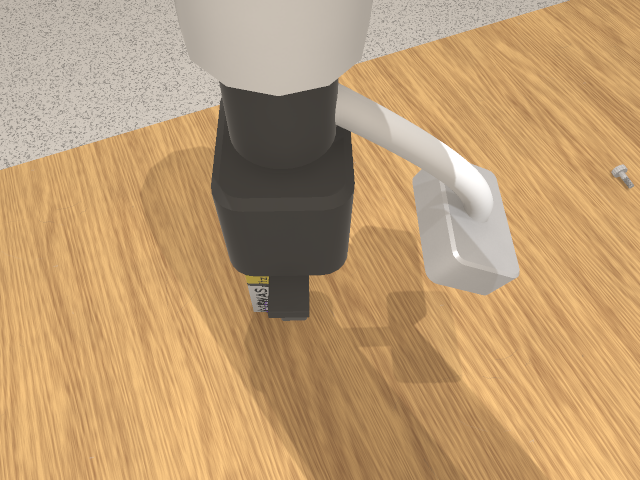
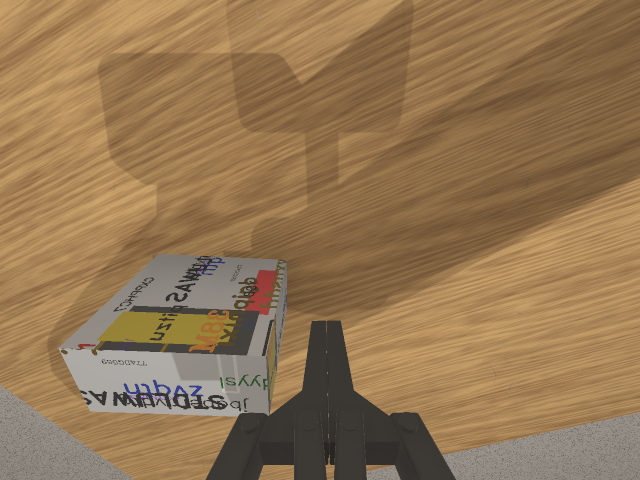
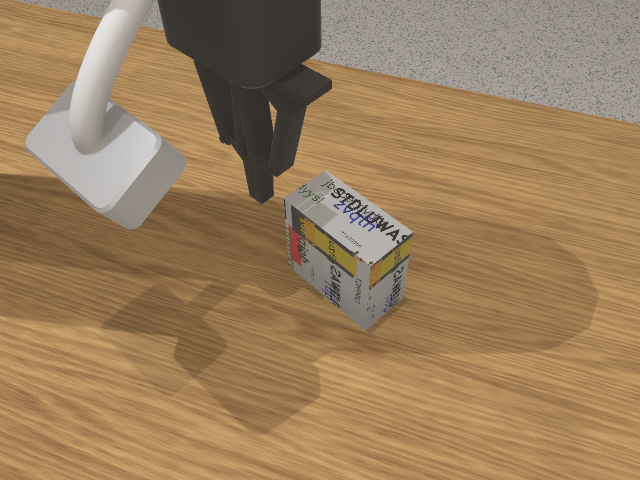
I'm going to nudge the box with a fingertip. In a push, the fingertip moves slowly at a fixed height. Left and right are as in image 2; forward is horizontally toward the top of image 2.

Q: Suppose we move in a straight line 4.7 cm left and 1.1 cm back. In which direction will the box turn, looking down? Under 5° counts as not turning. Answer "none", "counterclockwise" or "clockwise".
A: none

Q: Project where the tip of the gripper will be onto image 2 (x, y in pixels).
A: [211, 350]

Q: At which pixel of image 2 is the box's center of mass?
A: [205, 322]
